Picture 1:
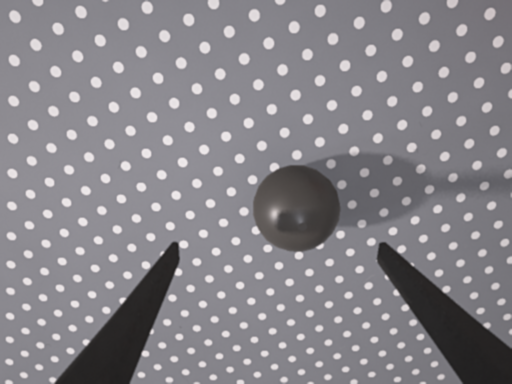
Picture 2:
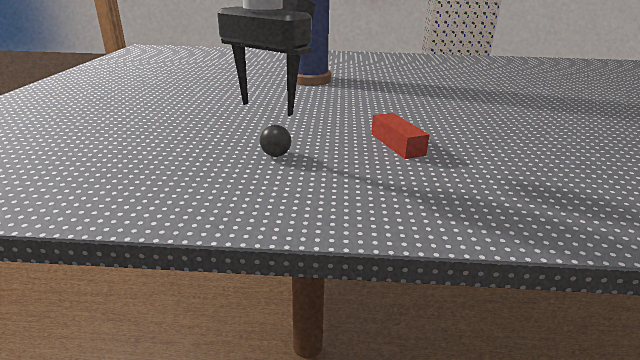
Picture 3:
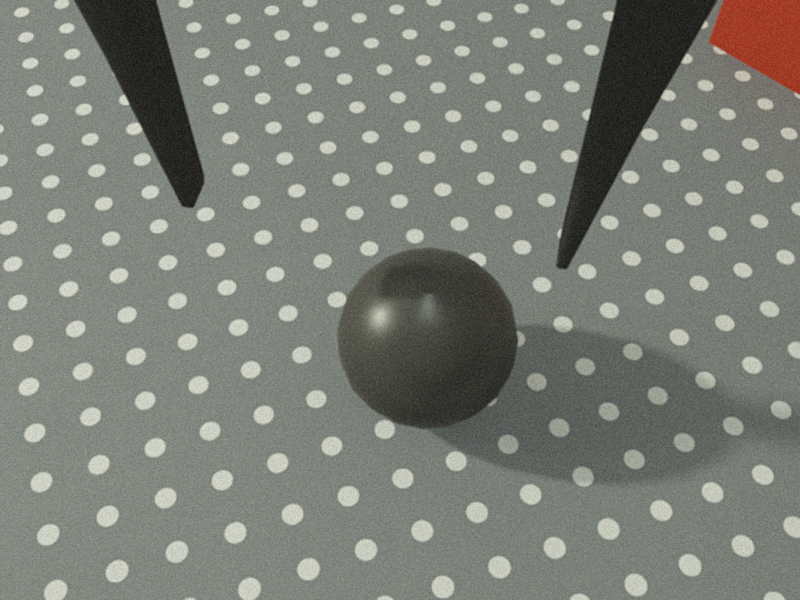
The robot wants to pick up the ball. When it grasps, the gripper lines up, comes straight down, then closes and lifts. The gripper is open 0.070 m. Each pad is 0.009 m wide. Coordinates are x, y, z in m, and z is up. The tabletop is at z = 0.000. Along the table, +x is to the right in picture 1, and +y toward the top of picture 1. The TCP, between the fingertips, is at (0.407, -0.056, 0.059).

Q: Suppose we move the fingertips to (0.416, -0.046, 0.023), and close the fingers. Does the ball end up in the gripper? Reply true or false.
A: true
